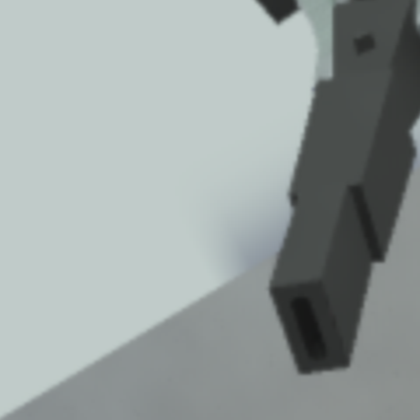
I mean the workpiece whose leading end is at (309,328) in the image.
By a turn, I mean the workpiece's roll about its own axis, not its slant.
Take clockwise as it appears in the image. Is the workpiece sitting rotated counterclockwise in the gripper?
no
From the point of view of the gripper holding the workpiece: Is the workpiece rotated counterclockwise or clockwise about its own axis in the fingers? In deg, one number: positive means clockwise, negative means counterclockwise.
-23
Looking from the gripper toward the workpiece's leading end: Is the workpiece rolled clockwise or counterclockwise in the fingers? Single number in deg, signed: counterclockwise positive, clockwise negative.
23
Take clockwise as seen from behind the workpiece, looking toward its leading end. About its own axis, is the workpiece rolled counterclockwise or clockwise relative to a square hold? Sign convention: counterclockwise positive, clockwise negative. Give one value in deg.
23
